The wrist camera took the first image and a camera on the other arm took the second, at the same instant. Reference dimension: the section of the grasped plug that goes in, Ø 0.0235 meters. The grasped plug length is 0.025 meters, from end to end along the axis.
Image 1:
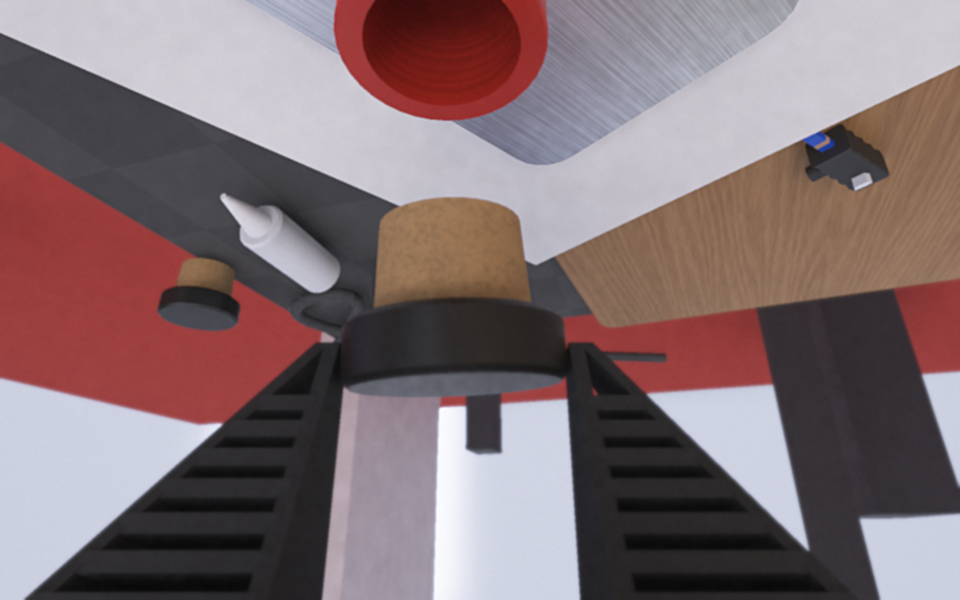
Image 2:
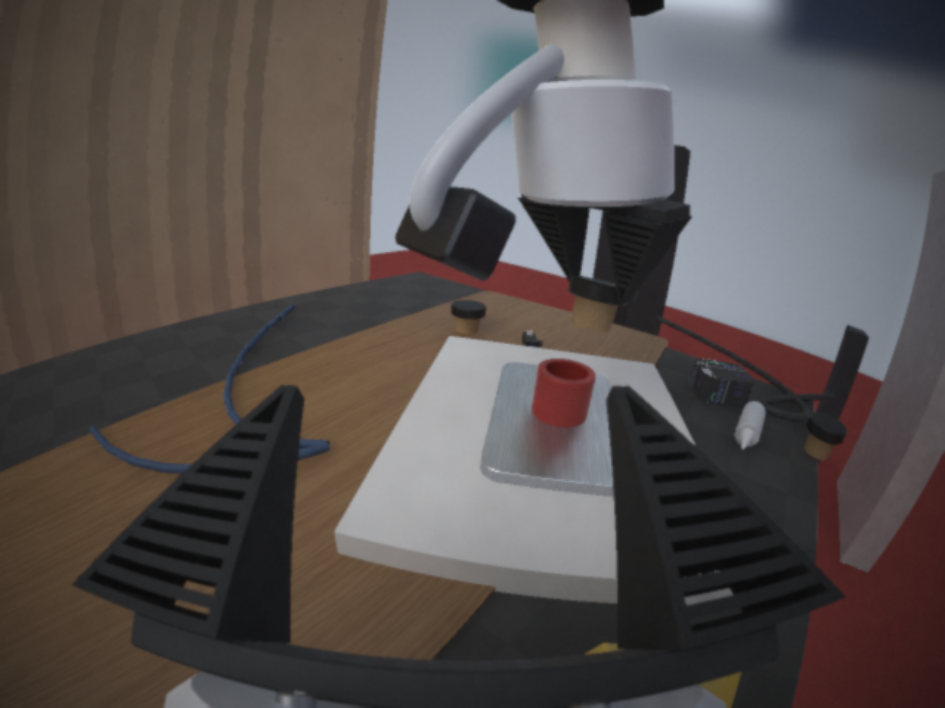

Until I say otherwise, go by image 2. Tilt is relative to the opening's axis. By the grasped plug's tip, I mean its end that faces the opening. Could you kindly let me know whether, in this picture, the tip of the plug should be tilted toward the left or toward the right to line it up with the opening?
The tip should be tilted toward the right.

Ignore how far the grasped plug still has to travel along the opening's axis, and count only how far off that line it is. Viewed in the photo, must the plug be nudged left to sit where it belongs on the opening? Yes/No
Yes

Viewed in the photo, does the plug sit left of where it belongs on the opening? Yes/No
No

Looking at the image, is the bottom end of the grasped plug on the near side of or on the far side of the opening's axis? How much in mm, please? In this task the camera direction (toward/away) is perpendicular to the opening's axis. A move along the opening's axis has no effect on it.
Far side, 10.9 mm

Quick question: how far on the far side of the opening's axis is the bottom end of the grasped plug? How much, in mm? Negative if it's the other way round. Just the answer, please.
10.9

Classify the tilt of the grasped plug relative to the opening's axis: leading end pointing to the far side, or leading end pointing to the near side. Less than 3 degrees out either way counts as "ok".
Near side

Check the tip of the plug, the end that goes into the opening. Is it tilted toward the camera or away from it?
Toward the camera
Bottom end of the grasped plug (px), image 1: [450, 227]
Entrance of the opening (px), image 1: [442, 48]
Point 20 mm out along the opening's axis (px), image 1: [438, 155]
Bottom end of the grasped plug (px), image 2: [590, 326]
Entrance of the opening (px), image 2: [567, 370]
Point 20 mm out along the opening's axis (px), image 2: [573, 335]
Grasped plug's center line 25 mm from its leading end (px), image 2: [600, 281]
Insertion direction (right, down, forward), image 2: [-0.08, 0.92, 0.39]
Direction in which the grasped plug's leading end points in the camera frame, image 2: [-0.18, 0.94, 0.28]
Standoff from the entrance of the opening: 23.4 mm
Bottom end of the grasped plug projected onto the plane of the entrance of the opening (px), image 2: [582, 365]
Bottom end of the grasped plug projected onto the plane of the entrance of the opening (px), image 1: [453, 112]

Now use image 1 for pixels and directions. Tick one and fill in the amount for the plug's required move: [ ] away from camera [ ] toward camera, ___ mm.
Toward camera, 13.4 mm

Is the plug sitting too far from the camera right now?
Yes
